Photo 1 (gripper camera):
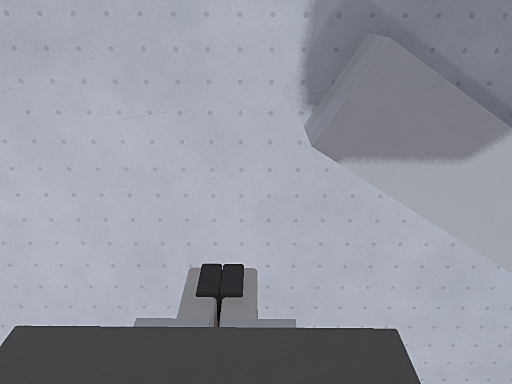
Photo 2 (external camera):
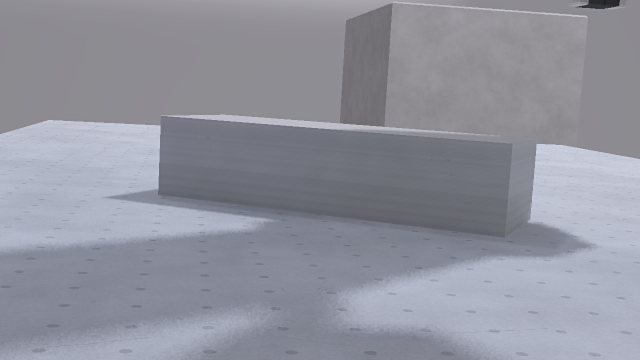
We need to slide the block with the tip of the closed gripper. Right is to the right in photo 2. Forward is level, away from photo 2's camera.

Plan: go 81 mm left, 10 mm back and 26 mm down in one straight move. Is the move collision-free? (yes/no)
yes
